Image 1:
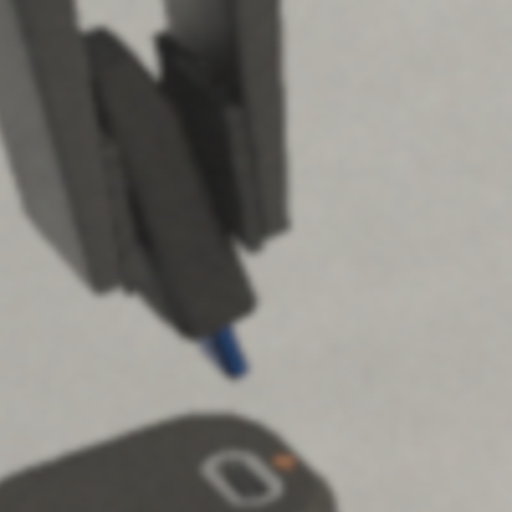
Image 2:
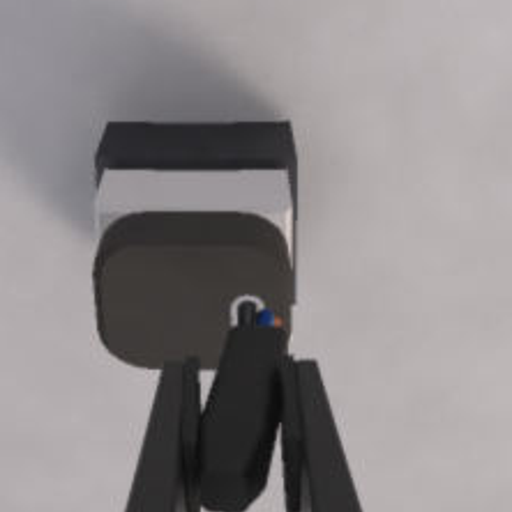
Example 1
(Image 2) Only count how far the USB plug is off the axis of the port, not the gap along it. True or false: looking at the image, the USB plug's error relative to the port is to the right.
True

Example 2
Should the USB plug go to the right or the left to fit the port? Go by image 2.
It should go to the left.

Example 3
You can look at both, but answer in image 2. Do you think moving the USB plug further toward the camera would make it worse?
Yes

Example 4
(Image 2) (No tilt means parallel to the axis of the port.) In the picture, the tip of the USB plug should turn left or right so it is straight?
left

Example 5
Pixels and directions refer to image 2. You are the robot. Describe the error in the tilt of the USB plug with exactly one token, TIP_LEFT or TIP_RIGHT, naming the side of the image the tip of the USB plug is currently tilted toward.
TIP_RIGHT

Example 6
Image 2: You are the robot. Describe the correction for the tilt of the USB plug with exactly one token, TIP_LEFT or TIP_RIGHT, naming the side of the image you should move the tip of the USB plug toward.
TIP_LEFT
